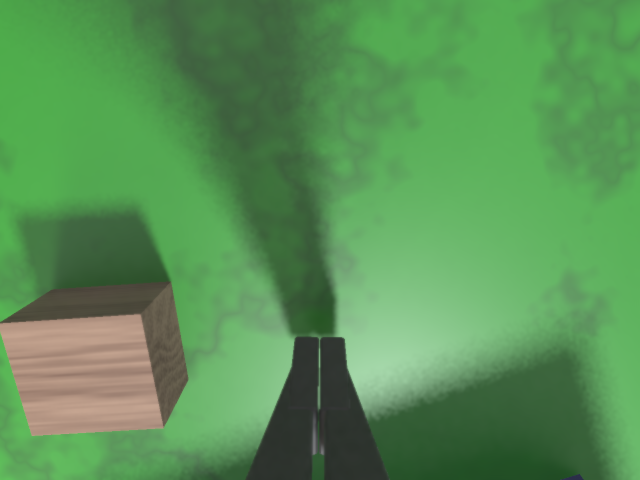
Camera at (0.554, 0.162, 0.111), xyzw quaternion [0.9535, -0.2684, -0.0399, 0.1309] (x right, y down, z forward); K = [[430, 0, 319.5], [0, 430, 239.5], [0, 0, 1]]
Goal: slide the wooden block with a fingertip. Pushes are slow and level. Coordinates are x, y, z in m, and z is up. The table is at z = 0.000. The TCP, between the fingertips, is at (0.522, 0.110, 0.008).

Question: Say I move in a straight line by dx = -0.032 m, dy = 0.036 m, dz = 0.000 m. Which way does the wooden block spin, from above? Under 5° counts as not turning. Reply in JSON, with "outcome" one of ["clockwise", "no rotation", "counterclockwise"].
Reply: {"outcome": "counterclockwise"}

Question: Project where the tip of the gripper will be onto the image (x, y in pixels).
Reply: (142, 309)

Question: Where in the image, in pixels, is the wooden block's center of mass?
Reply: (104, 354)

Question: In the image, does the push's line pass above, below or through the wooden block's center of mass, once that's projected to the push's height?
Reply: Above it

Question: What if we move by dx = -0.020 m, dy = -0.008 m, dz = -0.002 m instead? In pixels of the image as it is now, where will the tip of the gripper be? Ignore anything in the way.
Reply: (275, 405)
